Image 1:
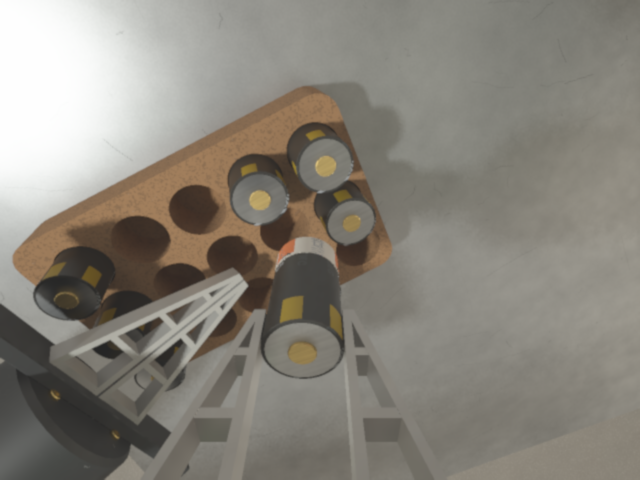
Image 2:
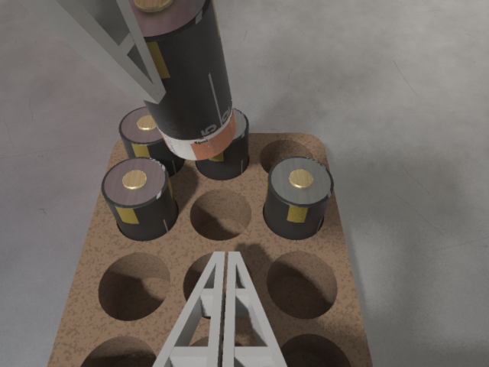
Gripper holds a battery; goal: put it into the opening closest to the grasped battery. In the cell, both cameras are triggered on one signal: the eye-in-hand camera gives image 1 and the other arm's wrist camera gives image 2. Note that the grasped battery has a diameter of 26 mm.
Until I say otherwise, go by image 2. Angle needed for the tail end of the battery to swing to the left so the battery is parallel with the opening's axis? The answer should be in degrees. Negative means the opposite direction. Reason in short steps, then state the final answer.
Tip at (200,129)
30 mm back along its center line: (178,66)
If it were straight, that would be at (190,51)
The difference has a component of 13.6 px to the left
At about 3.58 px/mm, that's 13.6 / 3.58 = 3.8 mm
Its tail end leans asin(3.8 / 30) = 7° that way, so its tip points to the right
So: -7

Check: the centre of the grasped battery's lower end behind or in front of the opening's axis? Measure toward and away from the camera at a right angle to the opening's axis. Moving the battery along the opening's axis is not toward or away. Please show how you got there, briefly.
Image 2: tip at (200,129), opening at (220,213)
Image 1: tip at (307,262), opening at (285,230)
Let g be the gap along the axis, d the offset away from image 2's camera, and s the offset to the right in image 2
s ≈ -4.8 mm
In image 2 it looks 30.3 mm out along the axis: 0.55 g + 0.84 d + 0.02 s = 30.3
In image 1 it looks 16.1 mm out along the axis: 0.49 g - 0.28 d + 0.83 s = 16.1
Solving: g = 44.9 mm, d = 6.8 mm
So: Behind

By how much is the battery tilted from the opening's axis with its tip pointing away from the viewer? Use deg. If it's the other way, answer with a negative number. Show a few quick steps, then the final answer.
Tip at (200,129)
30 mm back along its center line: (178,66)
If it were straight, that would be at (190,51)
The difference has a component of 11.2 px toward the viewer
At about 1.99 px/mm, that's 11.2 / 1.99 = 5.6 mm
Its tail end leans asin(5.6 / 30) = 11° that way, so its tip points away from the viewer
So: 11

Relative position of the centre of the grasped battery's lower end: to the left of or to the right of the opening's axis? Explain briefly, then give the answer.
Tip at (200,129), opening at (220,213)
Gap along the axis ≈ 45.0 mm
Pushed straight in, it lands at (208,201)
Its miss has a component of 10.6 px to the left
Scale that way ≈ 2.22 px/mm
Offset = 10.6 / 2.22 = 4.8 mm
So: Left
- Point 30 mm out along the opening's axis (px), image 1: (294,259)
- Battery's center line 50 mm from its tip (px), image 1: (302,351)
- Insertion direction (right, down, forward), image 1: [-0.23, -0.49, 0.84]
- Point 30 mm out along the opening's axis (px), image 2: (217,170)
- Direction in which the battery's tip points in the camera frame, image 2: [0.09, 0.44, 0.89]
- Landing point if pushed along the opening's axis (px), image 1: (291,217)

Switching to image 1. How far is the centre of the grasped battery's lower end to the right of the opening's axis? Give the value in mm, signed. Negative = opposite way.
5.3
